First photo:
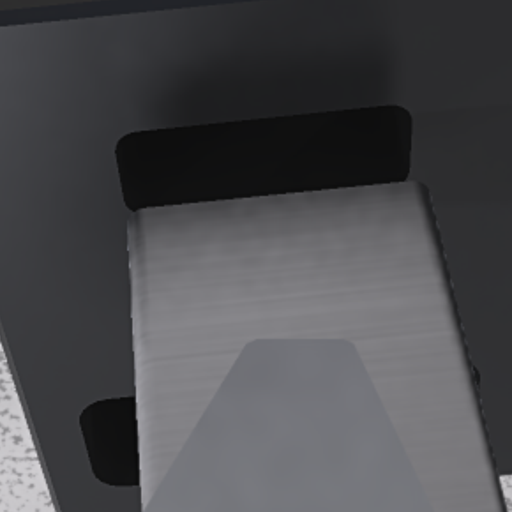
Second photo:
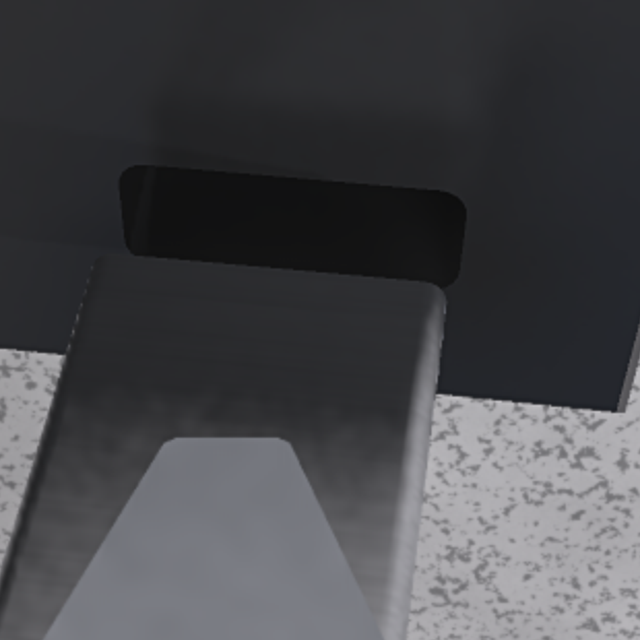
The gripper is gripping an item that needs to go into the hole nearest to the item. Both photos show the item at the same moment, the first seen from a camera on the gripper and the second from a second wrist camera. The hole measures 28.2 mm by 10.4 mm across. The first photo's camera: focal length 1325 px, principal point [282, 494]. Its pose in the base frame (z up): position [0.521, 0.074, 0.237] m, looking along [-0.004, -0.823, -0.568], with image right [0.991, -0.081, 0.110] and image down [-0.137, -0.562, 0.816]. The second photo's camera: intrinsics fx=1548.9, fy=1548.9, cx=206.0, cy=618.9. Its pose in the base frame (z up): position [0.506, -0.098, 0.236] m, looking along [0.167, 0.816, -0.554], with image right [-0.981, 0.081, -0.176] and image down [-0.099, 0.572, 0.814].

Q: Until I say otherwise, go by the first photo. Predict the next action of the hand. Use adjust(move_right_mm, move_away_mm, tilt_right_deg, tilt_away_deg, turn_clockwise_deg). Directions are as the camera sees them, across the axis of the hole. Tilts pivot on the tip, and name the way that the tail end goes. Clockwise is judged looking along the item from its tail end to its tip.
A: adjust(-0.3, 0.0, 0, 0, 0)
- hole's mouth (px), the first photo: [265, 161]
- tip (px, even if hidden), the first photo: [279, 225]
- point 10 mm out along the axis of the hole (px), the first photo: [277, 235]
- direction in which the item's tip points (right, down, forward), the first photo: [-0.10, -0.82, 0.57]
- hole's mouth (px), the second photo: [289, 228]
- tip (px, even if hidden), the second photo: [269, 303]
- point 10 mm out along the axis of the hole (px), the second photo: [271, 314]
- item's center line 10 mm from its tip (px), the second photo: [249, 396]
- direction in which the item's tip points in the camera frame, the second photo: [0.17, -0.82, 0.55]
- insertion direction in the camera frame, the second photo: [0.18, -0.81, 0.55]
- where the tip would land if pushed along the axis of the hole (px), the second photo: [285, 228]
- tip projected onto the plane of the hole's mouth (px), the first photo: [269, 161]
